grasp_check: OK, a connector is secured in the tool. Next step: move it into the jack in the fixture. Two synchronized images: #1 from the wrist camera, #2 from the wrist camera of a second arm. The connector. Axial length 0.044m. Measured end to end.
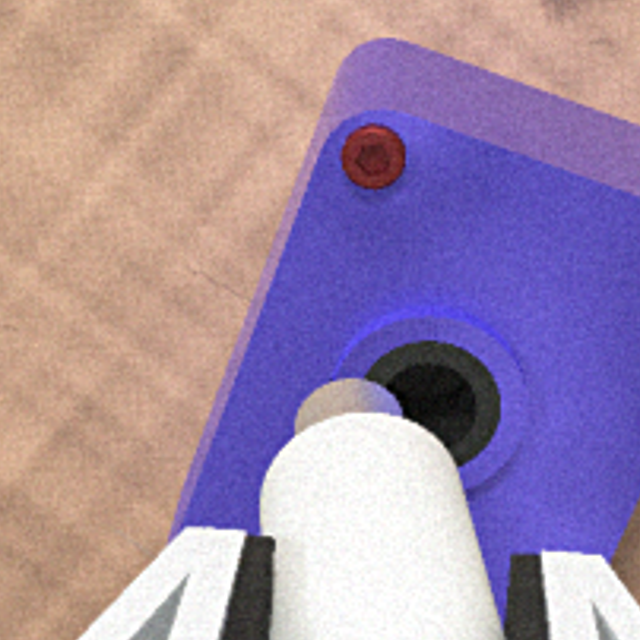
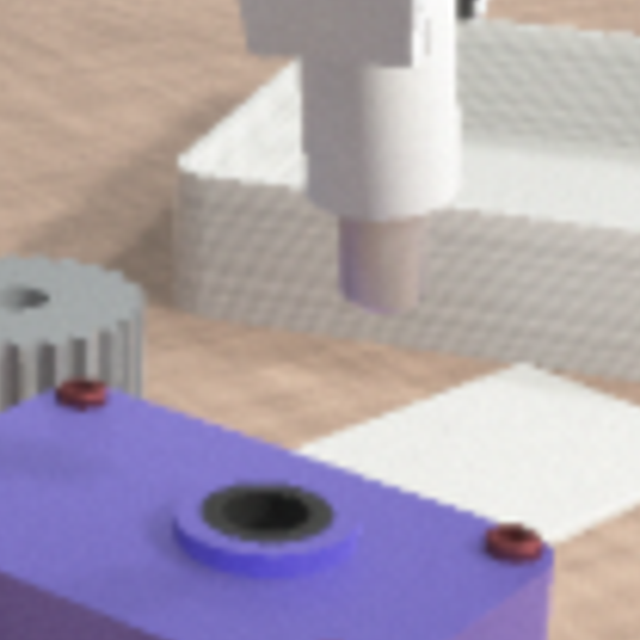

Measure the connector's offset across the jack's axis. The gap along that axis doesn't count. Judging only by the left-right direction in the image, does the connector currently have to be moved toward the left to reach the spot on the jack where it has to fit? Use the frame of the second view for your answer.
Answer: Yes
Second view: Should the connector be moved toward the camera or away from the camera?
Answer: toward the camera
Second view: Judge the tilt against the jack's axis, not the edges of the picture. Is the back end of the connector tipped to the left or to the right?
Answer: left
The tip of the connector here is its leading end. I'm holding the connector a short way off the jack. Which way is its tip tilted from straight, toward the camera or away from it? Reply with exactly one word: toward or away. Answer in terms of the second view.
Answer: away
